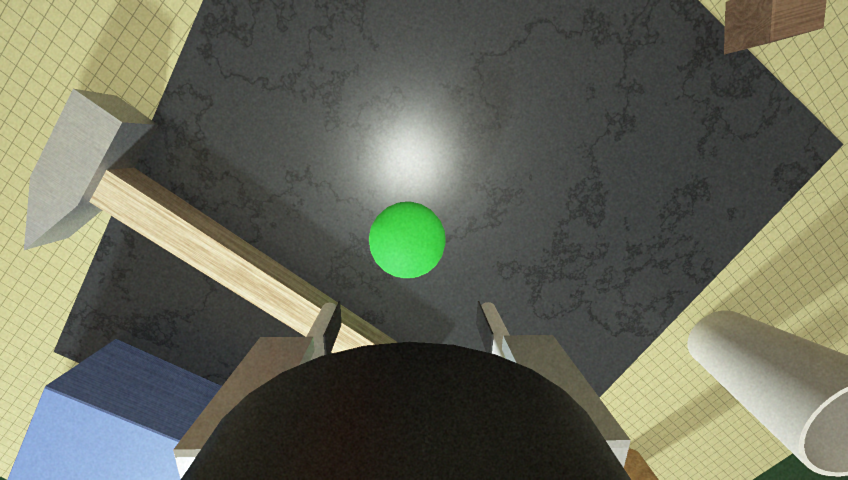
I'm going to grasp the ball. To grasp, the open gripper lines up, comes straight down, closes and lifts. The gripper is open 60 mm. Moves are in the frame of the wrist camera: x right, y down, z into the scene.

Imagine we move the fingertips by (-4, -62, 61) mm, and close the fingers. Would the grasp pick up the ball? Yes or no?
No

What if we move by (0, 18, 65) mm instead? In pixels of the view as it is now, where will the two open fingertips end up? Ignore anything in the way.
(367, 318) and (461, 318)

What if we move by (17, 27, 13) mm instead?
(384, 363) and (508, 362)

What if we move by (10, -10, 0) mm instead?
(363, 289) and (499, 289)

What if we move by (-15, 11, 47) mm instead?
(336, 314) and (438, 313)

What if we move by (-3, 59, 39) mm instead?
(354, 402) and (460, 401)

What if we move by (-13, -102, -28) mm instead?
(282, 42) and (452, 47)

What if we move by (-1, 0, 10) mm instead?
(344, 308) and (470, 307)
